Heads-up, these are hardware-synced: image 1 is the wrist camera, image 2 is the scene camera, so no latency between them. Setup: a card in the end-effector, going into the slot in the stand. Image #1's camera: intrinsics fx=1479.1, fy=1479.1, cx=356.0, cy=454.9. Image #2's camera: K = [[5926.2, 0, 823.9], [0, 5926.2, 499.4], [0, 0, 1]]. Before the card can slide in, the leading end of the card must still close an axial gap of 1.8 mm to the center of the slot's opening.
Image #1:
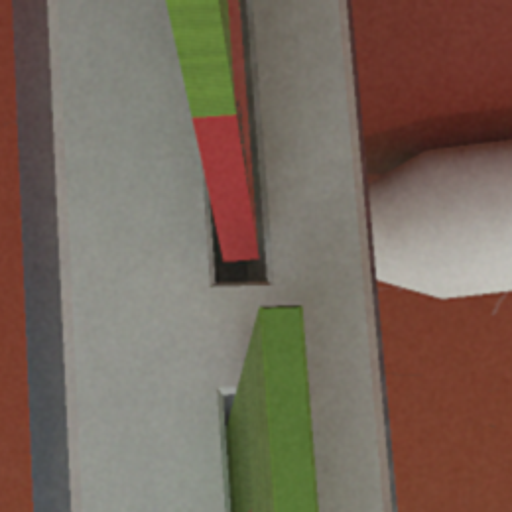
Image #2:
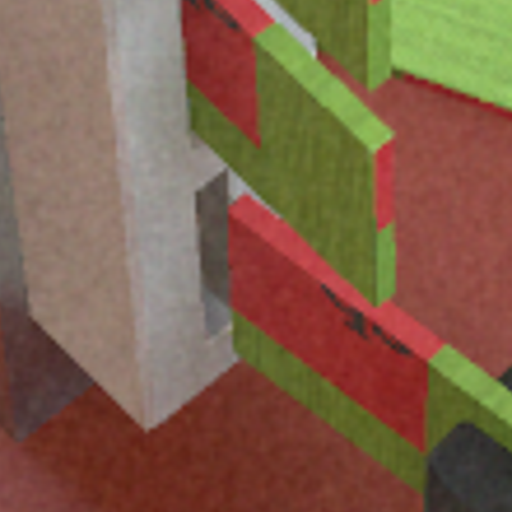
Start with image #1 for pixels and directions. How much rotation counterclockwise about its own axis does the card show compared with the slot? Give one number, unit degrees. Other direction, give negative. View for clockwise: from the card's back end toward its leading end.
0.0
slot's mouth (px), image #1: (228, 90)
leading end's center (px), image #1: (228, 78)
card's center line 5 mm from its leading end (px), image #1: (221, 38)
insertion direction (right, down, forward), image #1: [-0.15, 0.21, 0.97]
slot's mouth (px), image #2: (219, 257)
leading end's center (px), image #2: (236, 272)
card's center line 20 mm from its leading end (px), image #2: (437, 423)
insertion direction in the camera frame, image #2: [-0.70, -0.66, 0.27]
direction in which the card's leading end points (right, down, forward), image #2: [-0.78, -0.59, 0.20]
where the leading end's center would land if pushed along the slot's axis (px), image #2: (220, 256)
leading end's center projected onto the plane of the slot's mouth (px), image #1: (226, 91)
